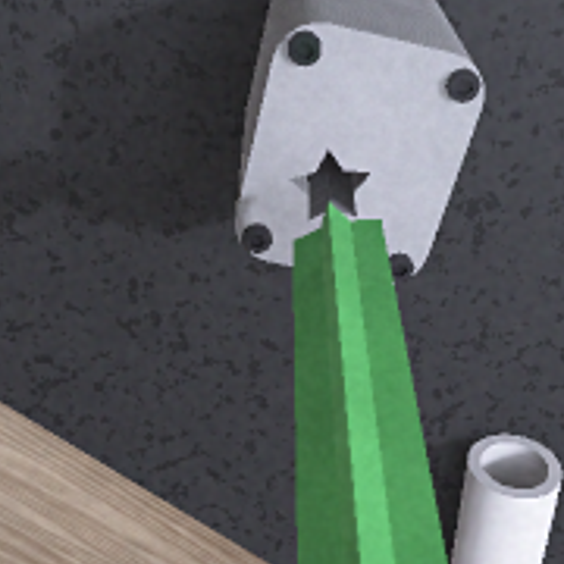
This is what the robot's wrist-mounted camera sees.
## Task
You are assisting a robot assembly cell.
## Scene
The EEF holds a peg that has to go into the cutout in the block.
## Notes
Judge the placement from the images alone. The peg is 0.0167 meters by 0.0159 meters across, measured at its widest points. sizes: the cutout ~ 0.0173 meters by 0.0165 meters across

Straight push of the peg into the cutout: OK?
No. Roll the peg 11° clockwise, as seen from its back end. Shift the peg 0.7 mm left and 1.9 mm away from the camera. Then slide it straight in.
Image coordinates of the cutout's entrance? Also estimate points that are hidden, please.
(330, 188)
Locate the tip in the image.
(340, 242)
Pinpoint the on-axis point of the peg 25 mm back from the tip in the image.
(348, 320)
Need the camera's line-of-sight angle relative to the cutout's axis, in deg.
26°
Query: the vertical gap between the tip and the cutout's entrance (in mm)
27.1 mm
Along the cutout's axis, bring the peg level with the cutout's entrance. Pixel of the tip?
(333, 179)
